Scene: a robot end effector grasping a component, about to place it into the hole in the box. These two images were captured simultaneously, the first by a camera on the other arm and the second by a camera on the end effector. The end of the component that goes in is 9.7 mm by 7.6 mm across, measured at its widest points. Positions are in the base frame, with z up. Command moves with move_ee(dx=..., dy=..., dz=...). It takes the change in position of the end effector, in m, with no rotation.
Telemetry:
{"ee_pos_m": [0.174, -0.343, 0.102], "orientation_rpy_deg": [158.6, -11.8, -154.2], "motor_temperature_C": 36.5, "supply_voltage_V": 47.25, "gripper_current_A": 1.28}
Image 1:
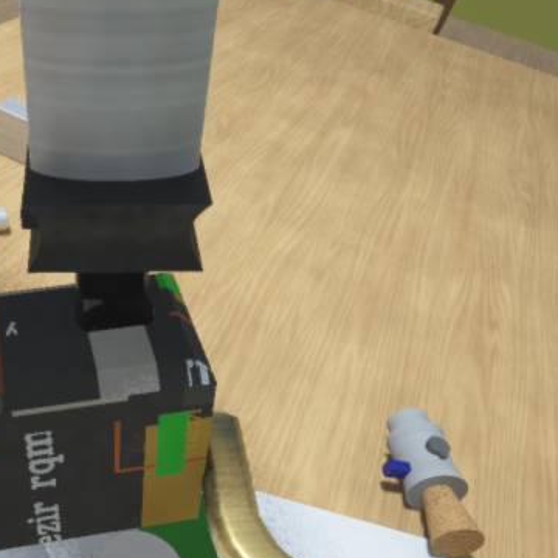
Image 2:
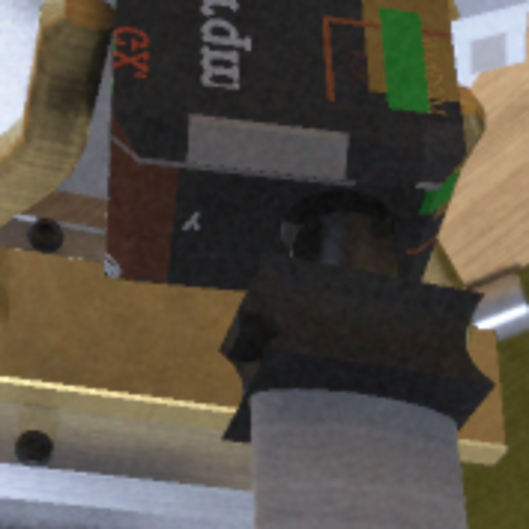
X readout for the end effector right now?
0.174
